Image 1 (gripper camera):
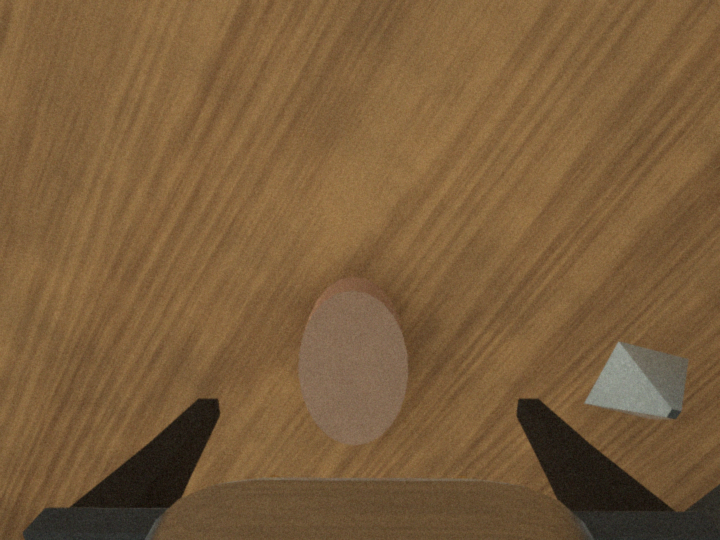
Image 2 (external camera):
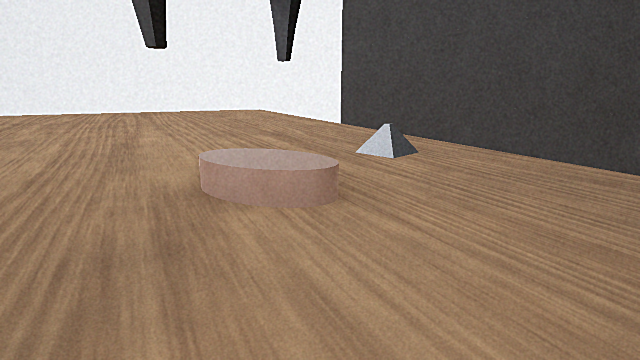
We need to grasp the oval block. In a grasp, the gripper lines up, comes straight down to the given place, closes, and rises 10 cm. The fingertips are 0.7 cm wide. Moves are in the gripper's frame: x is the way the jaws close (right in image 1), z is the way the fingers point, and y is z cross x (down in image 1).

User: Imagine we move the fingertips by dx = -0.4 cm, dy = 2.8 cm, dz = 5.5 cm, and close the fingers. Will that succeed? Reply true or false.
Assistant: false

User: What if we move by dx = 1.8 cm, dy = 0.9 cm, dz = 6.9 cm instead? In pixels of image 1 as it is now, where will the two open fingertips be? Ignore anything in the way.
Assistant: (306, 332) and (495, 331)

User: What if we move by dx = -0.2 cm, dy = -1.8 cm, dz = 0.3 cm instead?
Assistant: (207, 354) and (514, 353)
